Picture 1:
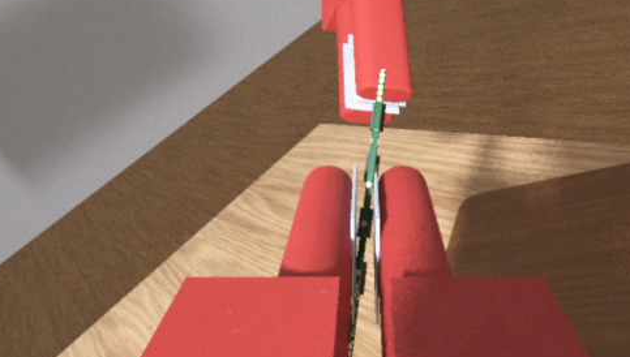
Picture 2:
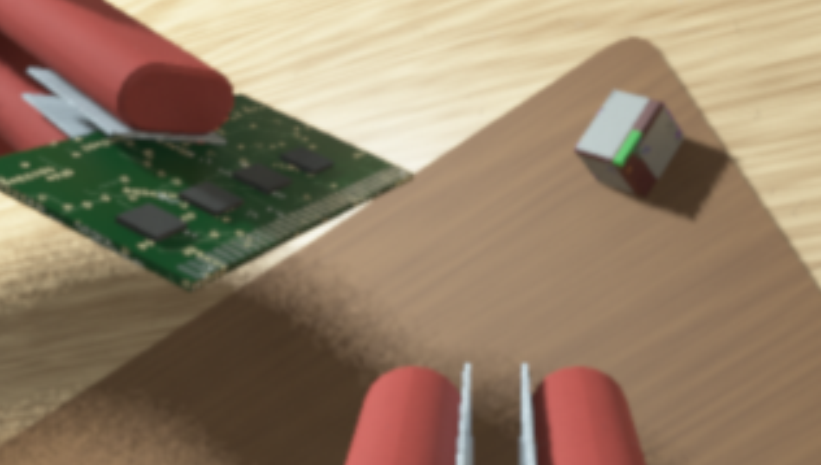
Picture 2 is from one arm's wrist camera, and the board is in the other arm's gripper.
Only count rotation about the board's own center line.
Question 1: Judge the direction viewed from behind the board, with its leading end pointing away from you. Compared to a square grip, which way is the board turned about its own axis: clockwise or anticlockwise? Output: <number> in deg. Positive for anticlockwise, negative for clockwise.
-7

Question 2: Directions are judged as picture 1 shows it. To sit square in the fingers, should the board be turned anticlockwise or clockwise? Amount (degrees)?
7° anticlockwise

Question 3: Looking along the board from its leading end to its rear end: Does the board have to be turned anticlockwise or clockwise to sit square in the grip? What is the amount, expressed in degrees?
7° clockwise

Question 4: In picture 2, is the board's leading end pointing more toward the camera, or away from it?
toward
